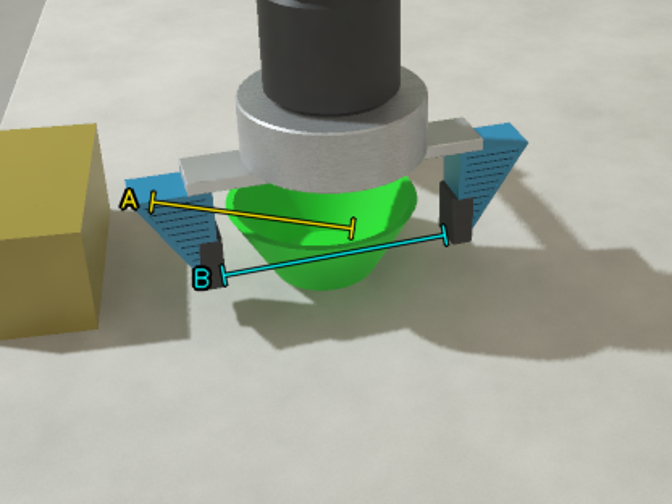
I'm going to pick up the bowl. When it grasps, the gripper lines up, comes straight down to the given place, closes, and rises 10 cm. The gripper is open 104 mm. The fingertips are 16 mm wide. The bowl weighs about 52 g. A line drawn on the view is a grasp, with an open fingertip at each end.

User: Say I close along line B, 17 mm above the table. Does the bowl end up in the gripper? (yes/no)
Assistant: yes
